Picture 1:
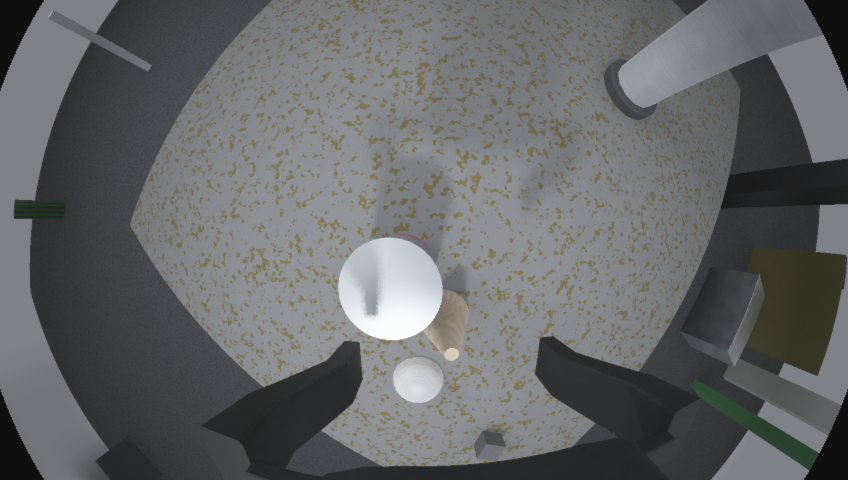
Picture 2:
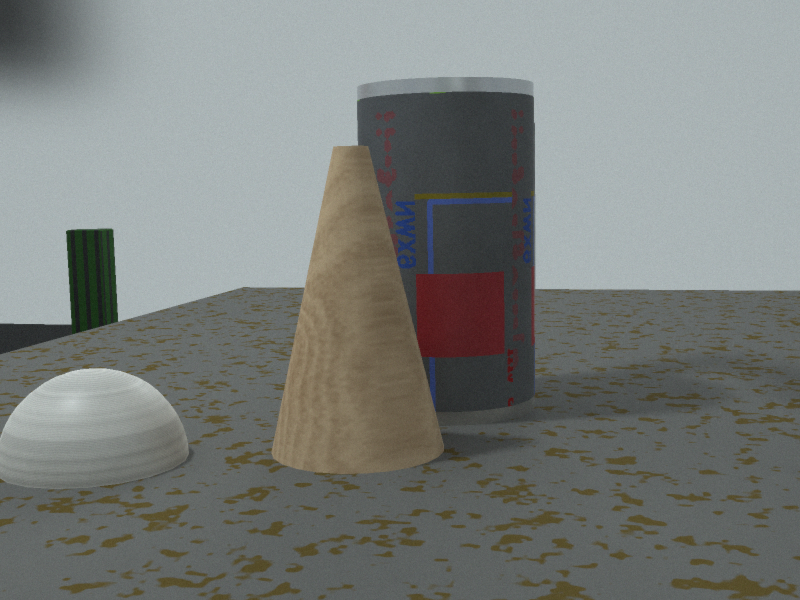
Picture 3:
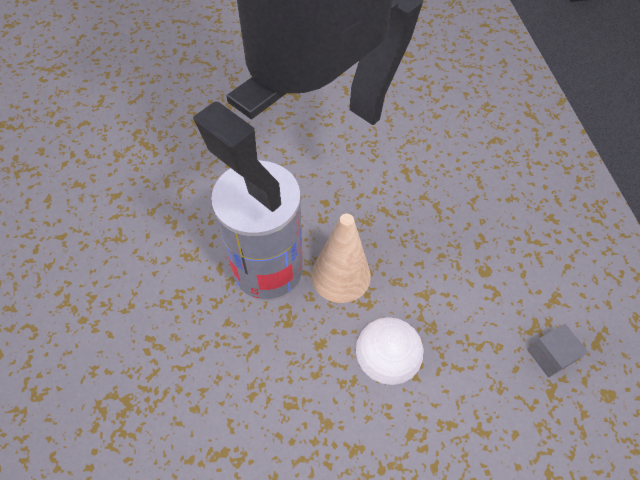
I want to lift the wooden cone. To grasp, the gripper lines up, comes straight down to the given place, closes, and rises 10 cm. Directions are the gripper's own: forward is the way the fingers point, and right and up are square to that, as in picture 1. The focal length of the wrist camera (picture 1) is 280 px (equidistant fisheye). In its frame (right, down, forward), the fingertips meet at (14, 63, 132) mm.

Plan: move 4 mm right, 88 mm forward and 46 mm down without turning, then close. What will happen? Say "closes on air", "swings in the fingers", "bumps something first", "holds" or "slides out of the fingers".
slides out of the fingers

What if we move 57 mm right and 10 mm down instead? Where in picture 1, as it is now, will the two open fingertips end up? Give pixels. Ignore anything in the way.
(471, 378) and (615, 357)

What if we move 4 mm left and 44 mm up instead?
(348, 278) and (537, 277)

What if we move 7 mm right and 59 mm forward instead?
(388, 324) and (516, 322)
